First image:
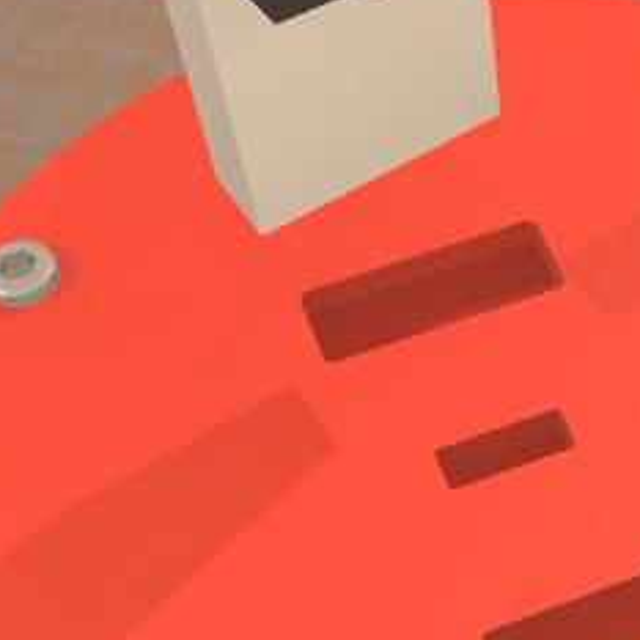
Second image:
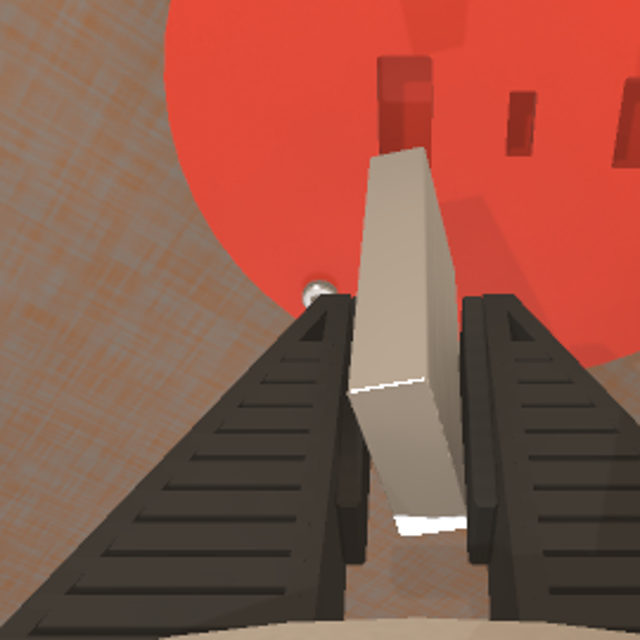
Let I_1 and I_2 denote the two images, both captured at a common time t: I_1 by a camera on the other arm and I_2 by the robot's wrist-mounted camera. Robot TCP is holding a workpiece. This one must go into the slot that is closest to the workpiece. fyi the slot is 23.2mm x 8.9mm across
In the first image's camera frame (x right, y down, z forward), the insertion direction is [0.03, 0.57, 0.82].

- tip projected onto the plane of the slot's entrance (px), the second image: (414, 148)
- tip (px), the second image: (414, 218)
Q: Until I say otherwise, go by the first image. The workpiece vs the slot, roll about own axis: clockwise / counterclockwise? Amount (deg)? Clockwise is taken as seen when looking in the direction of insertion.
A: counterclockwise, 12.8 degrees
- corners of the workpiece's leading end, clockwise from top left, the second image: (369, 157), (424, 145), (455, 274), (405, 283)
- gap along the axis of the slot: 22.4 mm
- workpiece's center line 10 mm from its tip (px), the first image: (342, 52)
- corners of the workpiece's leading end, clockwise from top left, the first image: (215, 176), (450, 59), (502, 114), (262, 237)
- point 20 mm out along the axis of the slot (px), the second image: (403, 184)
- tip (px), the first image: (360, 145)
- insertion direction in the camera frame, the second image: [0.00, -0.60, 0.80]
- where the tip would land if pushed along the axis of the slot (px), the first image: (392, 317)
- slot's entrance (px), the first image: (432, 289)
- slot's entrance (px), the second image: (405, 124)
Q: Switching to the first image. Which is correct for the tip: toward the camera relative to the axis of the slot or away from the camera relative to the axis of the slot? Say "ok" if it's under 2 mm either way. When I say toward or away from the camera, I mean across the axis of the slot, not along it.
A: toward
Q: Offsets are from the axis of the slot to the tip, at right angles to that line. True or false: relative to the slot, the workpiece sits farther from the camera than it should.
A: False
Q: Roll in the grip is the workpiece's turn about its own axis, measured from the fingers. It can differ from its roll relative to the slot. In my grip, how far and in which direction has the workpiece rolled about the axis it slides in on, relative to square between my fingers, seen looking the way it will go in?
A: 12.8° counterclockwise
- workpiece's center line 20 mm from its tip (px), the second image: (414, 300)
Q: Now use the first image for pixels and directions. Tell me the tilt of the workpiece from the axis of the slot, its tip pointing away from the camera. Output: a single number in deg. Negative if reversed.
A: 0.0
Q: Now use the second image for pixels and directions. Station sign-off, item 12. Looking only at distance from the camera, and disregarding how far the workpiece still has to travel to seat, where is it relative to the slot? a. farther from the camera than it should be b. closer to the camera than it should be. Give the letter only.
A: a
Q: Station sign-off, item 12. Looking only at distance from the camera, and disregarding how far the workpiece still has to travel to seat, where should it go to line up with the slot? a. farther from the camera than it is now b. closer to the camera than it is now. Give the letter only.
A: b
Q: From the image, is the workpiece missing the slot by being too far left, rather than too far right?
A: No
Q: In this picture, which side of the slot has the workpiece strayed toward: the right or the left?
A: It has strayed toward the right.
